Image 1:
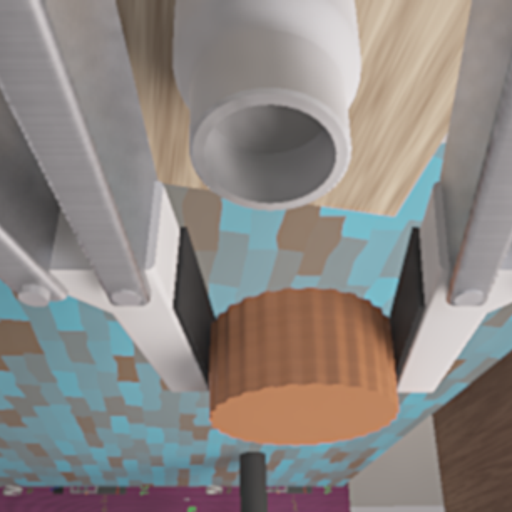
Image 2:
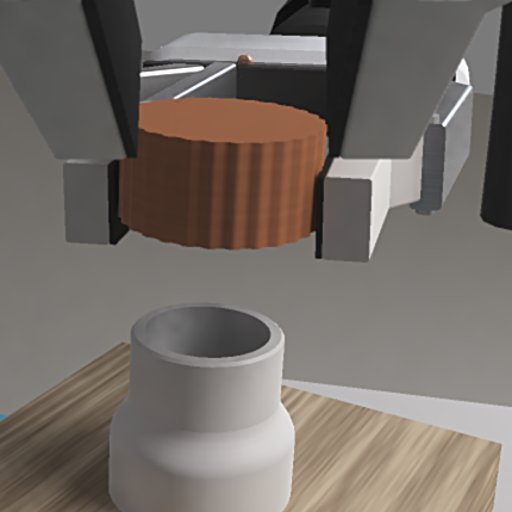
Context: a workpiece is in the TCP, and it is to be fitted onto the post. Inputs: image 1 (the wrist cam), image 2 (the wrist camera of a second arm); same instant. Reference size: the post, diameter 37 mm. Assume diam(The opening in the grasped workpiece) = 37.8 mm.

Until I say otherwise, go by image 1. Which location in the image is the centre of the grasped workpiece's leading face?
(300, 334)
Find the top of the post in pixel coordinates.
(270, 159)
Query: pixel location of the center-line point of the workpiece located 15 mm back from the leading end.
(303, 392)
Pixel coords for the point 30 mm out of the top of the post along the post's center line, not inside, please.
(274, 271)
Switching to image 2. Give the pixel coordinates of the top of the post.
(208, 330)
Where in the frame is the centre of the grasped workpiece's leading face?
(219, 216)
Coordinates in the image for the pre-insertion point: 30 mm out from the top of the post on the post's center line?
(214, 211)
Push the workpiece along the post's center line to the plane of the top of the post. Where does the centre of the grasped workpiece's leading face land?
(211, 367)
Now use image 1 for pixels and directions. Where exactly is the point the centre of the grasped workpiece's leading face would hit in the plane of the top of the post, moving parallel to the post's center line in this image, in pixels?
(294, 213)
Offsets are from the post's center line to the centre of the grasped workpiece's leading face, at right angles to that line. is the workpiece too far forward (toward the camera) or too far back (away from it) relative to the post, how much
too far back, 19 mm
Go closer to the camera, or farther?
Closer.
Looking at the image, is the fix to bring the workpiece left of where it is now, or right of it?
The fix is to bring it left.
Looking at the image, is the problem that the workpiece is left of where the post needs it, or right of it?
It's right of it.
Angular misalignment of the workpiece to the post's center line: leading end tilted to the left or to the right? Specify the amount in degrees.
Right, 0.2°
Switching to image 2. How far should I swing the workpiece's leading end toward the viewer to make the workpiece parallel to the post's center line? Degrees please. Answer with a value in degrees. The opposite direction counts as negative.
0.1
